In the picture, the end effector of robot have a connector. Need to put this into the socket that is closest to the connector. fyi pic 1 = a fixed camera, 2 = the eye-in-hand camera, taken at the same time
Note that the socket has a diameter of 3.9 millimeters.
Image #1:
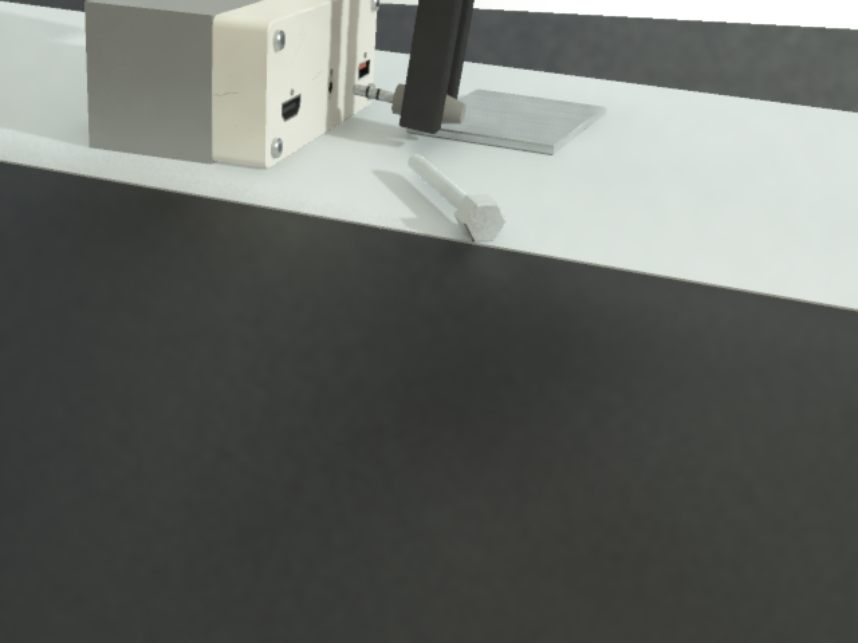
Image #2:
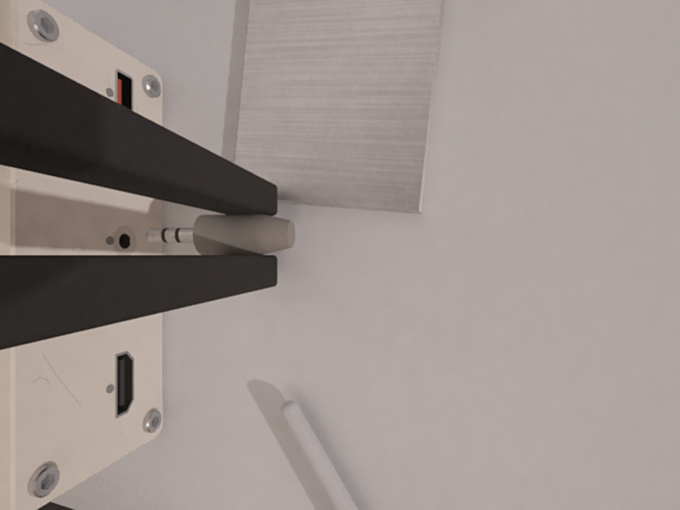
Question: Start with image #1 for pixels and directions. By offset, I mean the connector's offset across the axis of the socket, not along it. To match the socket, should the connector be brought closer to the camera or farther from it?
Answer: Closer
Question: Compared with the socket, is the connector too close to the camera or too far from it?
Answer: Too far
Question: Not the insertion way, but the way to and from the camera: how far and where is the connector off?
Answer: 1.3 mm too far from the camera
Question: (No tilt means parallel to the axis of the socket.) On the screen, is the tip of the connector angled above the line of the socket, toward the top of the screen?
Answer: Yes
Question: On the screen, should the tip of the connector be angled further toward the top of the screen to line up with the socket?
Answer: No
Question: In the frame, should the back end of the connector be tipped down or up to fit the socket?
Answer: up
